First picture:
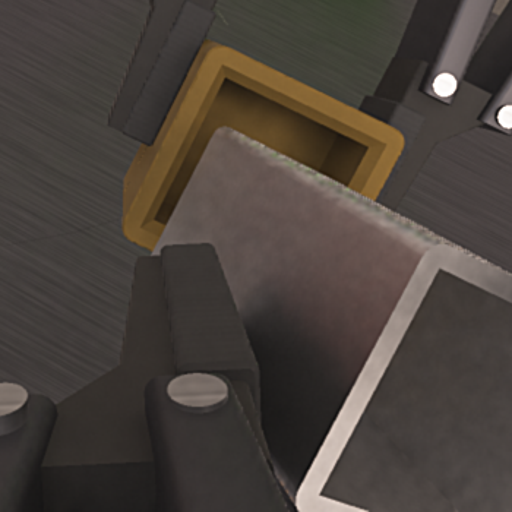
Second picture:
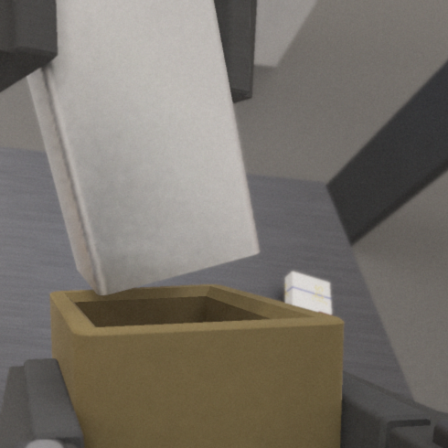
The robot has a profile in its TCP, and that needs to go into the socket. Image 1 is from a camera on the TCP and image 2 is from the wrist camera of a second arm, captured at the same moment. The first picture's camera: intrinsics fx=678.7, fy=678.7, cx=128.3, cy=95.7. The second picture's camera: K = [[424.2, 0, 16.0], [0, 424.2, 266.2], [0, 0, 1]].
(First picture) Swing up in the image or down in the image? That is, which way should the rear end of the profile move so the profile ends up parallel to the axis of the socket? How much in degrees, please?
up, 2°
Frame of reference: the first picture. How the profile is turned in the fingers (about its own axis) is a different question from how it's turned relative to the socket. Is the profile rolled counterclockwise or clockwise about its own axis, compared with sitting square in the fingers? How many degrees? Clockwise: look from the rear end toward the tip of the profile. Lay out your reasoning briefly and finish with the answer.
Across its tip, its midline runs from [211, 303] to [287, 156]
Square in the fingers, that would run from [251, 307] to [247, 150]
So it's rolled about 31° clockwise
=> clockwise, 31°
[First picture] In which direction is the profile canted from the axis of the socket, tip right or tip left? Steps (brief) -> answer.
Tip at [249, 230]
50 mm back along its center line: [436, 389]
If it were straight, that would be at [332, 381]
The difference has a component of 110.1 px right
At about 9.2 px/mm, that's 110.1 / 9.2 = 12.0 mm
Its rear end leans asin(12.0 / 50) = 14° that way, so its tip points left
=> left
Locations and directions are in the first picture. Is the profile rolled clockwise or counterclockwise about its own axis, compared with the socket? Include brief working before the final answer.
Across its tip, its midline runs from [211, 303] to [287, 156]
Matched to the socket, that would run from [213, 304] to [285, 155]
So it's rolled about 2° clockwise
=> clockwise
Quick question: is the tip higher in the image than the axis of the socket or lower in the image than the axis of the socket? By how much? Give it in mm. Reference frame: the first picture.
lower, 6.2 mm
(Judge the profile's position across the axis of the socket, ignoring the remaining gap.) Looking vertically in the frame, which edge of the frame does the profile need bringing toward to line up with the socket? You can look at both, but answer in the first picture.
The top edge
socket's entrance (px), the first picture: [262, 186]
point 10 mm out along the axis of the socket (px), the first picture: [273, 201]
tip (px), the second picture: [154, 261]
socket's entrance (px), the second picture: [164, 302]
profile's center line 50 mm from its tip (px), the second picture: [97, 13]
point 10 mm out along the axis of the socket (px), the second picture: [163, 251]
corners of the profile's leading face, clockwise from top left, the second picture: [75, 267], [194, 234], [265, 251], [99, 297]
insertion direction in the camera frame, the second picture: [0.04, 0.99, 0.09]
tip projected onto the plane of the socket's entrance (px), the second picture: [154, 296]
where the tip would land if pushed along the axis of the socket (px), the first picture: [242, 218]
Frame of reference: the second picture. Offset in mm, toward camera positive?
-7.0 mm
